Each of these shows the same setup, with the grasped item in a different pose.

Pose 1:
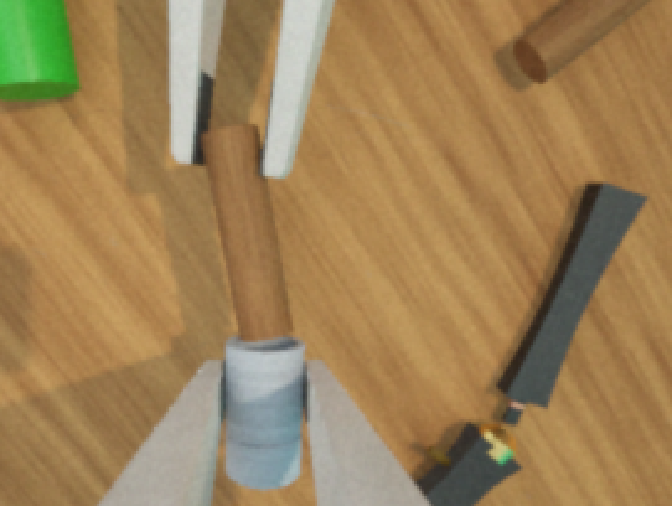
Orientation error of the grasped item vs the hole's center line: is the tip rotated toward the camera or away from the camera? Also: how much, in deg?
Toward, 2°
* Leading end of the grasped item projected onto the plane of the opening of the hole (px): [266, 340]
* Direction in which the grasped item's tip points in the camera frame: [0.18, 0.96, 0.22]

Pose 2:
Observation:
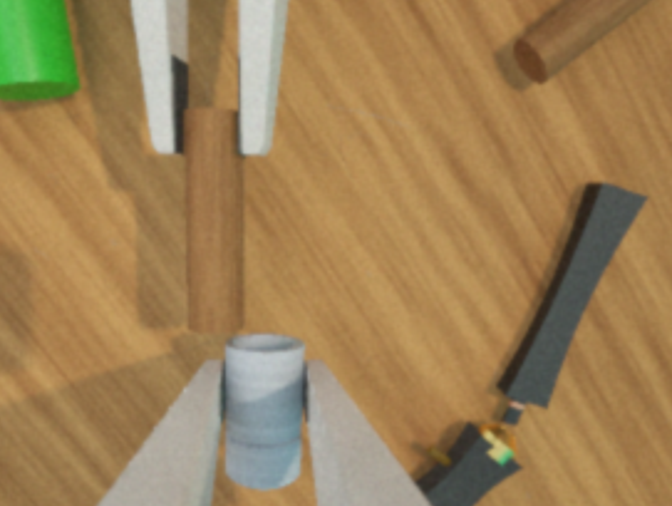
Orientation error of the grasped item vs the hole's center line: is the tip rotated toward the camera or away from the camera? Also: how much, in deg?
0°
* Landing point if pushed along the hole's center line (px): [215, 343]
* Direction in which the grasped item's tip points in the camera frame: [-0.02, 0.97, 0.26]

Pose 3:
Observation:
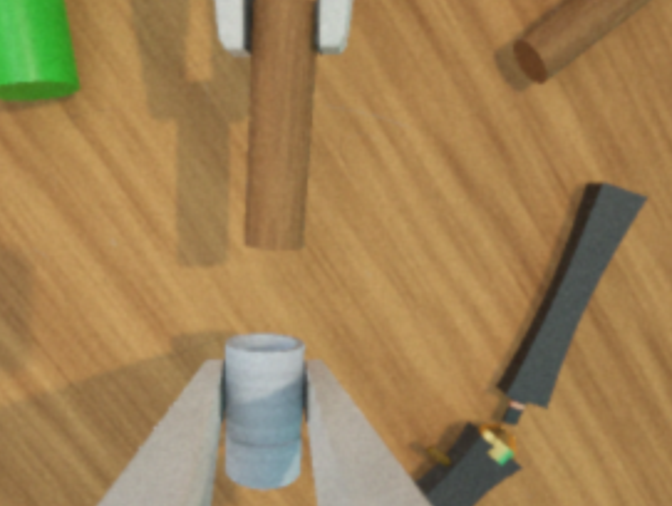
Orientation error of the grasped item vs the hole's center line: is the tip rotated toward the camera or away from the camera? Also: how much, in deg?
Away, 3°
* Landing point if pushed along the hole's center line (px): [271, 347]
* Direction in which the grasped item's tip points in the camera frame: [-0.05, 0.95, 0.31]

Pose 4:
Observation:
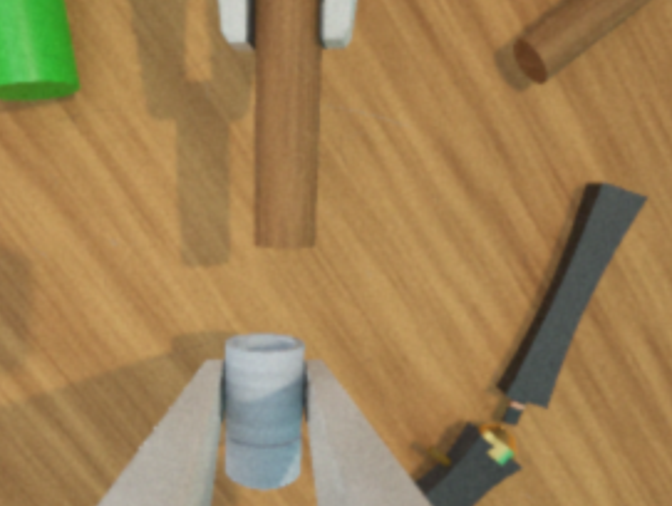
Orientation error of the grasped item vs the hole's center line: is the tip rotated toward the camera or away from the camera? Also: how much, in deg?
Away, 2°
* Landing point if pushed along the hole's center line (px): [282, 351]
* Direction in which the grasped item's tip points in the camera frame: [-0.01, 0.96, 0.28]

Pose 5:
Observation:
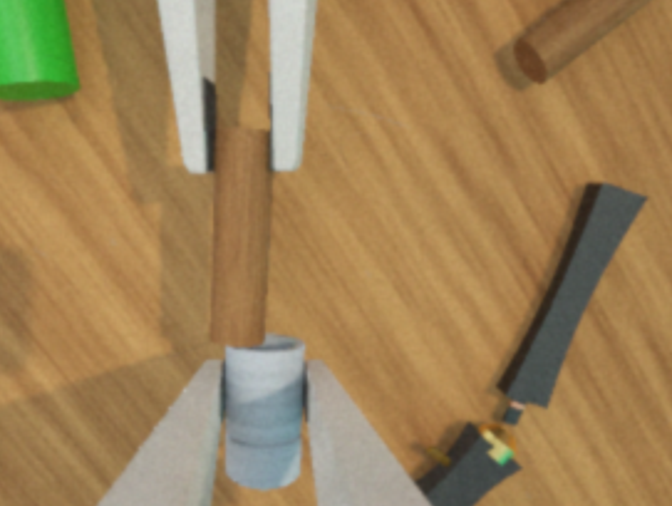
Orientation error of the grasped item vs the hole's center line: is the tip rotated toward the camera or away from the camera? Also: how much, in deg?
Away, 1°
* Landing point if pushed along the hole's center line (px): [237, 341]
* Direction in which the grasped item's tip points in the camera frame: [-0.05, 0.96, 0.27]

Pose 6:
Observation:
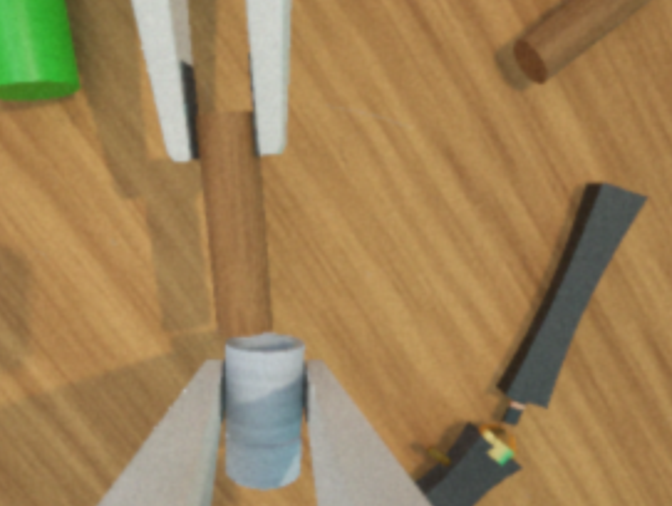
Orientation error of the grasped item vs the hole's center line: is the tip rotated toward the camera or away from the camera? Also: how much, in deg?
Away, 3°
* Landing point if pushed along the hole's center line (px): [245, 343]
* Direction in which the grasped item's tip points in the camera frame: [0.08, 0.95, 0.31]

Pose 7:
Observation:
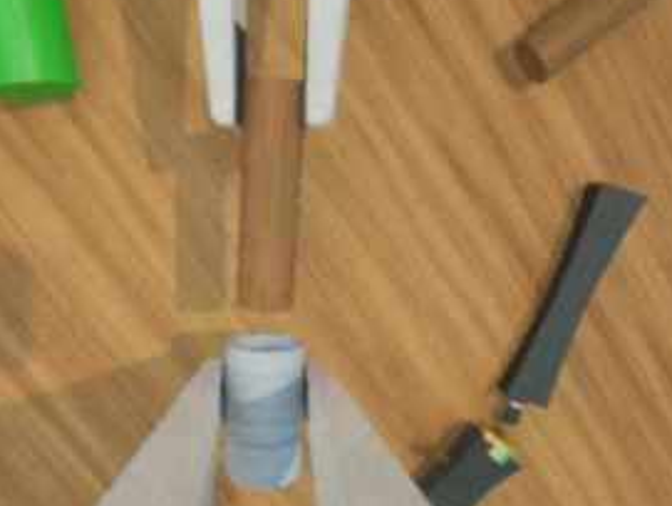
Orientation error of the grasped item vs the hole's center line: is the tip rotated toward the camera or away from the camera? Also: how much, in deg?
Away, 3°
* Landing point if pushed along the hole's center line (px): [264, 345]
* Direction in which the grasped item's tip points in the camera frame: [-0.05, 0.95, 0.31]
